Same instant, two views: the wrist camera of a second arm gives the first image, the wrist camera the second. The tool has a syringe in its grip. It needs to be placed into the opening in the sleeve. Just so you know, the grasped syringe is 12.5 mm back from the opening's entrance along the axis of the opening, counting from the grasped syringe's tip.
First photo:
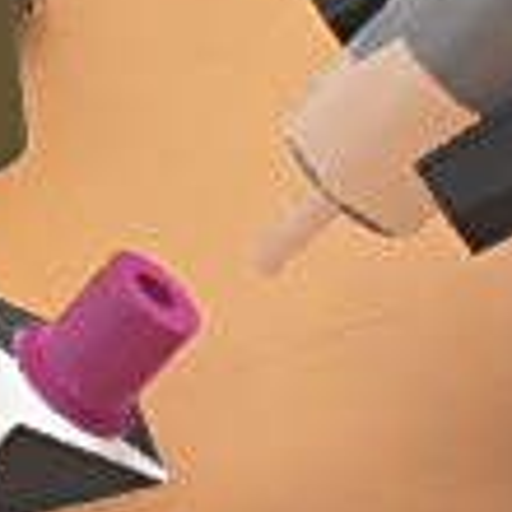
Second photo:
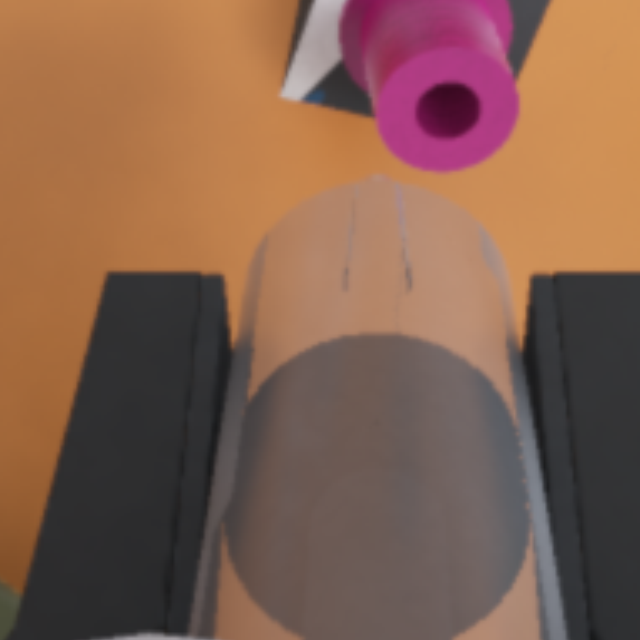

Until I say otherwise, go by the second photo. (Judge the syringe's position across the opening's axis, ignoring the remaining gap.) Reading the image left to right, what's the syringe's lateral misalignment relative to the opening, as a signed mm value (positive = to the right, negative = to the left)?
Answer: -7.4 mm
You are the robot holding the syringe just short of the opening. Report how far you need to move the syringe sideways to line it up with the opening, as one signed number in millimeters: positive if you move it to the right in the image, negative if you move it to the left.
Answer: +7.4 mm
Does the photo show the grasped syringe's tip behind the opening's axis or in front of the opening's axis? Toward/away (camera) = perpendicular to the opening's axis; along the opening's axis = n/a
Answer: in front
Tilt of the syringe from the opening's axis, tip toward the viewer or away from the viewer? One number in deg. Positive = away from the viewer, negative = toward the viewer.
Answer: +9
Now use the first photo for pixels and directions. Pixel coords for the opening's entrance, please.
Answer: (156, 291)
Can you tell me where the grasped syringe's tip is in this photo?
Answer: (262, 261)
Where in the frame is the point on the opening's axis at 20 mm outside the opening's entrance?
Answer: (272, 164)
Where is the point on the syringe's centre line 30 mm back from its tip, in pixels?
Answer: (440, 80)
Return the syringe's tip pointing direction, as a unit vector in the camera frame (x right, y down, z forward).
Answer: [-0.63, 0.67, 0.39]
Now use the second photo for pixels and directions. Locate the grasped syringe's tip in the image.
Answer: (377, 197)
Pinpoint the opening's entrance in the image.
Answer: (448, 110)
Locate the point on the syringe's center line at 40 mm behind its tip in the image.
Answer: (377, 541)
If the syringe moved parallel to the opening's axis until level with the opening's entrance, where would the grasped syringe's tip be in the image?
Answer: (361, 112)
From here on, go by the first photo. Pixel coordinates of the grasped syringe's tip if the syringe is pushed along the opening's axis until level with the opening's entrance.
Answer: (188, 341)
